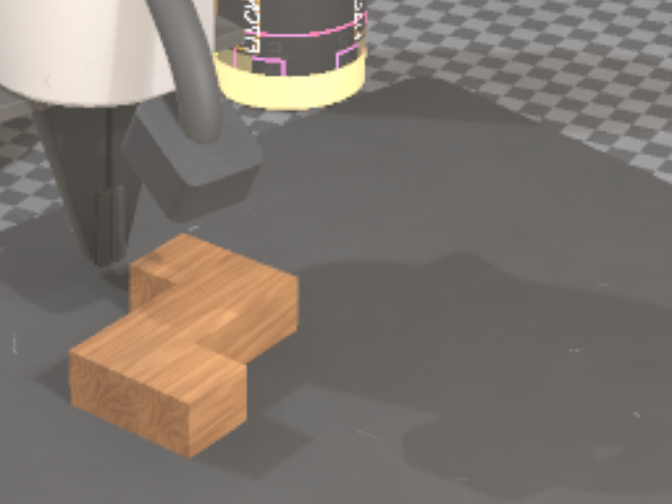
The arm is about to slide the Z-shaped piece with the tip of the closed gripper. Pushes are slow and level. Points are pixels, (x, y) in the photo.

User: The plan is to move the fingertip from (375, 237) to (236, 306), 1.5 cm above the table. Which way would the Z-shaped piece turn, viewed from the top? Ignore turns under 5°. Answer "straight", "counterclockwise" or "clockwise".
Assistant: straight
